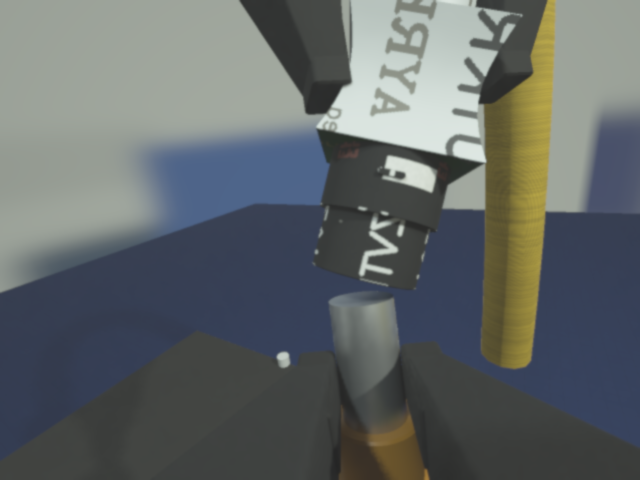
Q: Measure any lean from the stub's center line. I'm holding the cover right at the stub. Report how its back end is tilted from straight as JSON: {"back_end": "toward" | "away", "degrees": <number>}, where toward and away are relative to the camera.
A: {"back_end": "away", "degrees": 3}
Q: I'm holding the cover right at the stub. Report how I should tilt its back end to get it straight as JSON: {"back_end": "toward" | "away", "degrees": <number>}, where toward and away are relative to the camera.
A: {"back_end": "toward", "degrees": 3}
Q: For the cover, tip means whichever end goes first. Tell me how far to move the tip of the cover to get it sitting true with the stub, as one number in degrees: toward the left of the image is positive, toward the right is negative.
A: -21°
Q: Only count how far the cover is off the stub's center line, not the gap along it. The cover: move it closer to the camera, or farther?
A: Closer
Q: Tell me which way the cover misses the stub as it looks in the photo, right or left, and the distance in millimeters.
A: Right, 1 millimeter
